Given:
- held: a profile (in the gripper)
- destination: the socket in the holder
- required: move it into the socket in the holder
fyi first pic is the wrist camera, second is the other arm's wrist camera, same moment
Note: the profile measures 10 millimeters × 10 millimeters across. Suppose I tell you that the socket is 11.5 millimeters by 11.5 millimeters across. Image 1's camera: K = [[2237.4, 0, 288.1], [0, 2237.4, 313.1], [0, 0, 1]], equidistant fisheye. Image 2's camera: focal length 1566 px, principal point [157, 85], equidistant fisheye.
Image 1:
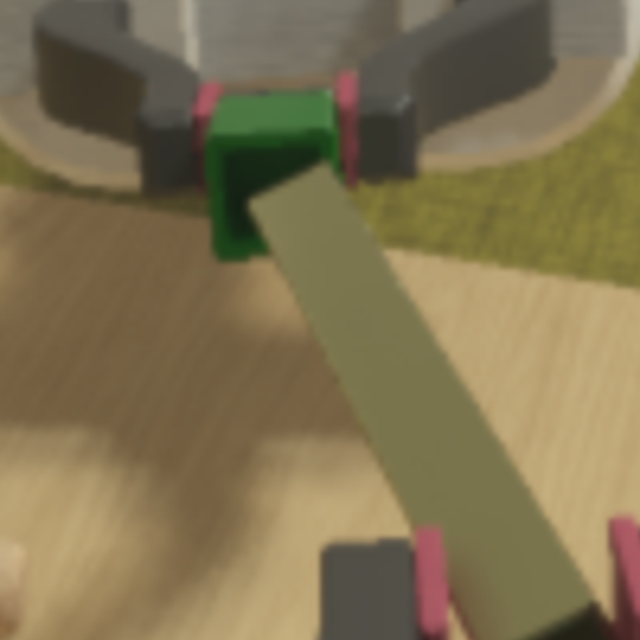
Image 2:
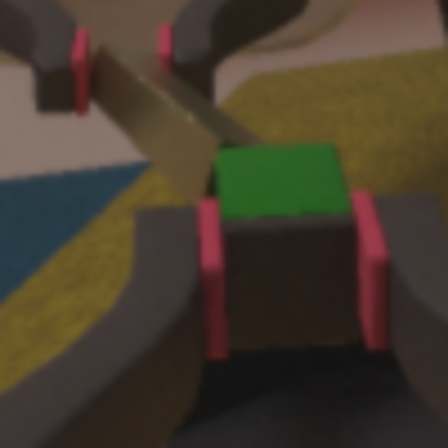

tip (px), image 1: [305, 219]
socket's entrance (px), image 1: [273, 195]
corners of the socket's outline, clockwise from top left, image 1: [218, 149], [320, 143], [327, 241], [226, 247]
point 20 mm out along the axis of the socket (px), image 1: [266, 243]
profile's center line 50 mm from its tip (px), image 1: [422, 427]
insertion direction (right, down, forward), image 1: [0.03, -0.30, 0.95]
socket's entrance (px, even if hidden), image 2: [278, 202]
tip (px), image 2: [245, 187]
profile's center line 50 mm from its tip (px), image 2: [163, 116]
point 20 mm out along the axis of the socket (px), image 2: [268, 144]
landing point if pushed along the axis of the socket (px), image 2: [247, 211]
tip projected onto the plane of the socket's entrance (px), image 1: [307, 202]
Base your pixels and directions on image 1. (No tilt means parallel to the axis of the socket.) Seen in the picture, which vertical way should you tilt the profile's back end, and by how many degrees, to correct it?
Up, 7°
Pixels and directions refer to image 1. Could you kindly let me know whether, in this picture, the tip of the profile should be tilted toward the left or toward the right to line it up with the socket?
The tip should be tilted toward the right.
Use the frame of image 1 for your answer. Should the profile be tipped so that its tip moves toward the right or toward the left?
Its tip should move toward the right.
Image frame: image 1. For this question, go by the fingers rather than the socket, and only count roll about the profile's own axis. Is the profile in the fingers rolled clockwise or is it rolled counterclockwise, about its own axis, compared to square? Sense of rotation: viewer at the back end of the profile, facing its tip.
counterclockwise
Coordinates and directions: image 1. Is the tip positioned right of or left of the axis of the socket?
right
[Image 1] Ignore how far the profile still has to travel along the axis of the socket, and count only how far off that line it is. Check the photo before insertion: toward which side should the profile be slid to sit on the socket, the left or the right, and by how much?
The left, 3.8 mm
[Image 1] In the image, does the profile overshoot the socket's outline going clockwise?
No.
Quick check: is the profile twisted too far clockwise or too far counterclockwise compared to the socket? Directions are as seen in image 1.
counterclockwise
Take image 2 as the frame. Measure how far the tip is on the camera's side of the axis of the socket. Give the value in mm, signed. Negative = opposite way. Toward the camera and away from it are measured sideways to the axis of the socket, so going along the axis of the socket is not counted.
-0.6
